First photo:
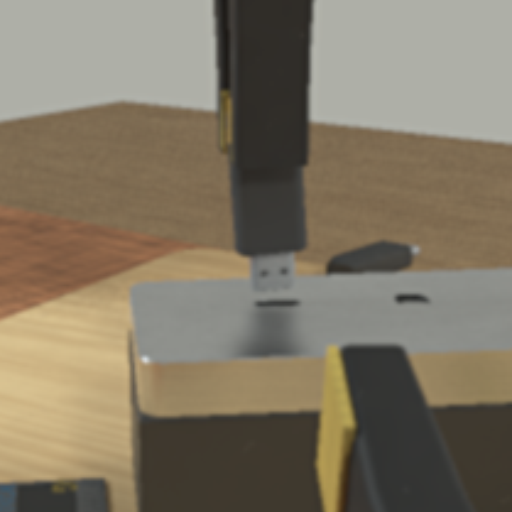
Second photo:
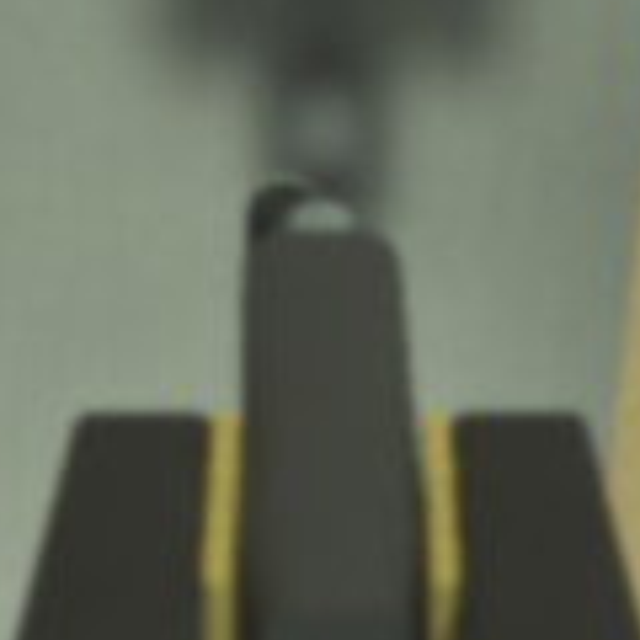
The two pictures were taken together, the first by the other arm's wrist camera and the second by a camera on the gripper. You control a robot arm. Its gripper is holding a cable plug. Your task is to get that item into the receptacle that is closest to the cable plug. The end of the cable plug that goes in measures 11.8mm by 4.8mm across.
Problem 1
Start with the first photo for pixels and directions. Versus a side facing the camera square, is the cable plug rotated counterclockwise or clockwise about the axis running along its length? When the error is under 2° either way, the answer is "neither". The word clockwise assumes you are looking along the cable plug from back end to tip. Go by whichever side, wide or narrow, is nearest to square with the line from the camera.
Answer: counterclockwise
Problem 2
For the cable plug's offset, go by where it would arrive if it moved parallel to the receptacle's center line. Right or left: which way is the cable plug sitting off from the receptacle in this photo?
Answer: left
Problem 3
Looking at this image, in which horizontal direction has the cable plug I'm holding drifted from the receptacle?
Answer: To the left.
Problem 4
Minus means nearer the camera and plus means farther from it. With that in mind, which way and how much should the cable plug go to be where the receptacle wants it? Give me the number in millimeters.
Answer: -3 mm
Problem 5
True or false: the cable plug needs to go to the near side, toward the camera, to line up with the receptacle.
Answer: True
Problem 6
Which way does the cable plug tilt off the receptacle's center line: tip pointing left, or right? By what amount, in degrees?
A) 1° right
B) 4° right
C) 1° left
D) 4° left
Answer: B
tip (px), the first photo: (273,287)
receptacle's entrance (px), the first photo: (277,303)
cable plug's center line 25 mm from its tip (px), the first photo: (267,193)
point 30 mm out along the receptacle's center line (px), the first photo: (277,189)
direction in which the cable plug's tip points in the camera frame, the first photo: [0.08, 0.96, 0.25]
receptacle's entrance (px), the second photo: (281,255)
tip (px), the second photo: (320,274)
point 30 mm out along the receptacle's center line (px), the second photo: (273,503)
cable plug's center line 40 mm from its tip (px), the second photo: (330,601)
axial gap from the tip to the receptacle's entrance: 0.3 cm
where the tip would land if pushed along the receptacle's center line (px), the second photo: (320,249)
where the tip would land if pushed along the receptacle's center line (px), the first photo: (273,300)
